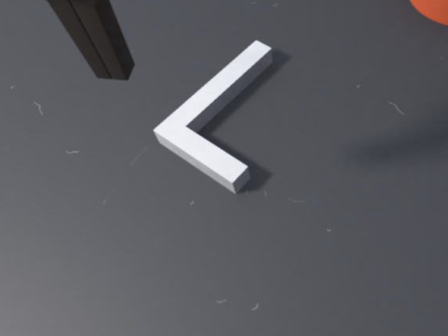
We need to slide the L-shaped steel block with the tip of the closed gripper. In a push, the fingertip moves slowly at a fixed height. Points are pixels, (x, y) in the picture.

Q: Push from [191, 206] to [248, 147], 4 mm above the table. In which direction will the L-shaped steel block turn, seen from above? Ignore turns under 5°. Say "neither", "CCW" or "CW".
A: CCW
